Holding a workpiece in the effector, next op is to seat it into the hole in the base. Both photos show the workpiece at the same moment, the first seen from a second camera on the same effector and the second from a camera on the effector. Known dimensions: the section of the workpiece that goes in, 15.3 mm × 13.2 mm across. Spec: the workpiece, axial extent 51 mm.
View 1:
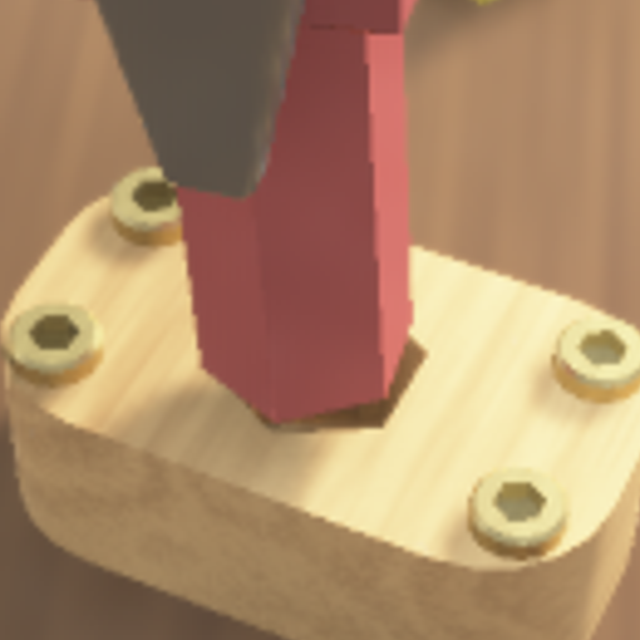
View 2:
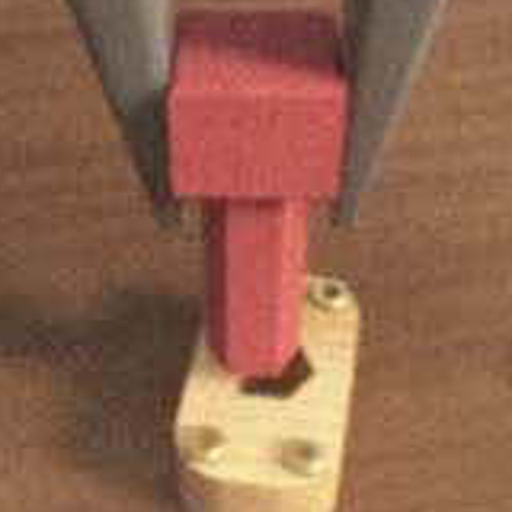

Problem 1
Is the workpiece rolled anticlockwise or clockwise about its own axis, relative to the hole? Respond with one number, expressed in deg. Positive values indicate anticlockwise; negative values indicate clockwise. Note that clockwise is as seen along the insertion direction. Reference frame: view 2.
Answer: 9
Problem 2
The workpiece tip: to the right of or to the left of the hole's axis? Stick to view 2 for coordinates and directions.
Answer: Left
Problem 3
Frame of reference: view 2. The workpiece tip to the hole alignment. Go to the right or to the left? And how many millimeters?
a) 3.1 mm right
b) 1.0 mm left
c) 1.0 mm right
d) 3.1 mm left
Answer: a
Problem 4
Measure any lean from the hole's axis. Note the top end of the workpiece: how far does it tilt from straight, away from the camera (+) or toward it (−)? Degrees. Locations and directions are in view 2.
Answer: 5°
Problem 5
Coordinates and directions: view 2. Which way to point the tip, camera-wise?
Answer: Away from the camera.
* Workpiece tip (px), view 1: (307, 345)
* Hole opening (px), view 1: (319, 359)
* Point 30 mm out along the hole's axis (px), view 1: (327, 29)
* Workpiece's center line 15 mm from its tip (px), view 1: (293, 180)
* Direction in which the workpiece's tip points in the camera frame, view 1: [0.07, 0.63, 0.77]
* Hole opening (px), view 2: (270, 367)
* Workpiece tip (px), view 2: (251, 347)
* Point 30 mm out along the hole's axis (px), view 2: (273, 229)
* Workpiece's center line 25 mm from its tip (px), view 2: (254, 221)
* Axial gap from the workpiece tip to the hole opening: 4.8 mm
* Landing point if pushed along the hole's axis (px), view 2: (252, 366)
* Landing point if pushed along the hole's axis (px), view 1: (306, 390)
